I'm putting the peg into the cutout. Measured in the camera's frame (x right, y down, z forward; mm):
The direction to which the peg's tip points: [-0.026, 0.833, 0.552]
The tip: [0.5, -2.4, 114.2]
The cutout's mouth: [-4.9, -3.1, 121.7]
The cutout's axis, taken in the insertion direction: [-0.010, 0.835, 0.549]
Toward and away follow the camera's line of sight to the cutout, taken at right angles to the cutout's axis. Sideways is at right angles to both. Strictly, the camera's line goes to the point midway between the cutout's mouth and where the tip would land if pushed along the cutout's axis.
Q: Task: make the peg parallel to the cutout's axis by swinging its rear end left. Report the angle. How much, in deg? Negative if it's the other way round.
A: +1
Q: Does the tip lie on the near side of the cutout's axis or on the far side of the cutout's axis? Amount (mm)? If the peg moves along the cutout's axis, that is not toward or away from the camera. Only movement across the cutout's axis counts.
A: Near side, 6.8 mm
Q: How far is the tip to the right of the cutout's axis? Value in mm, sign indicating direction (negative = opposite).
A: +5.3
